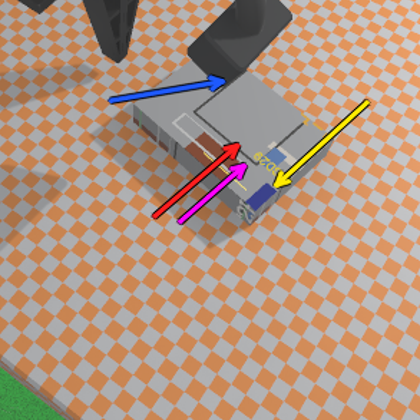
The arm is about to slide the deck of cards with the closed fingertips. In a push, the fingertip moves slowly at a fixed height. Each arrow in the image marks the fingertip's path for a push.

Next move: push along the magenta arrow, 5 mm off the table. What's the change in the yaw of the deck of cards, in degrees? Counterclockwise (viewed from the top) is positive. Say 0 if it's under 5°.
22
